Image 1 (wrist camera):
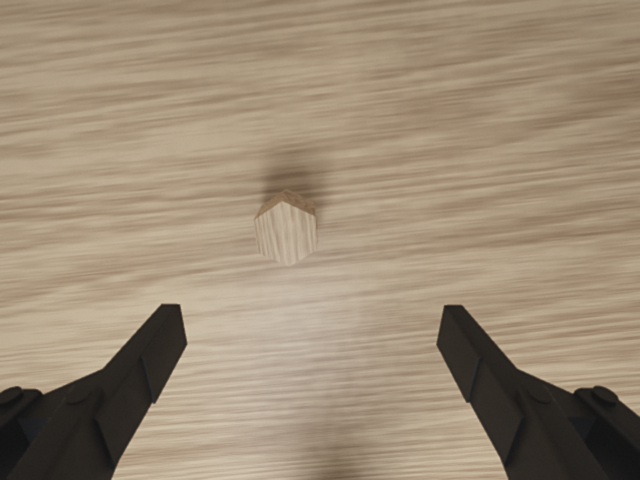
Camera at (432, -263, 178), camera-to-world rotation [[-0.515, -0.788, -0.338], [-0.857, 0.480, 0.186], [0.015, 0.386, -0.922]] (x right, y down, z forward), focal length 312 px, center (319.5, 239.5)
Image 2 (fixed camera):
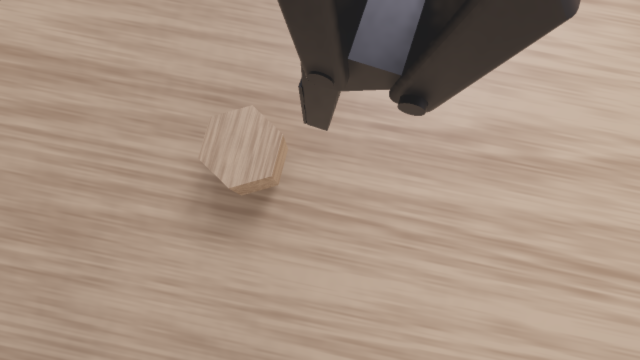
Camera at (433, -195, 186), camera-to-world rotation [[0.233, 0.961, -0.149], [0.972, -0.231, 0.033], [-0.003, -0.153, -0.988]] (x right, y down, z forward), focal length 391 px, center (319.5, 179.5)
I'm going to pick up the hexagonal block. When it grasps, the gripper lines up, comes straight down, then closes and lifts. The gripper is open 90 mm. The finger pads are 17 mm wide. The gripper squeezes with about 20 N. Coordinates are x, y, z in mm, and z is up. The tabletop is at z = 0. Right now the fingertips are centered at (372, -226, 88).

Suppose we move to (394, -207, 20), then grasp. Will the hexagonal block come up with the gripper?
Yes
